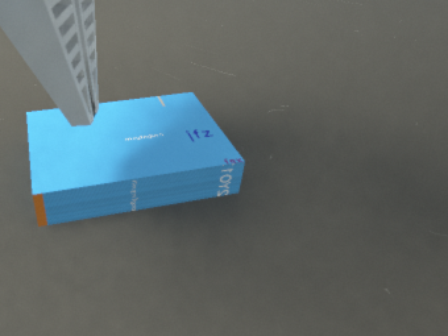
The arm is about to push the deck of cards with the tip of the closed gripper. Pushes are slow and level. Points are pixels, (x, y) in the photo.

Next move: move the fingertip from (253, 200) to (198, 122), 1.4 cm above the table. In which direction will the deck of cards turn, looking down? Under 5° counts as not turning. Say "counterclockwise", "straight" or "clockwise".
counterclockwise
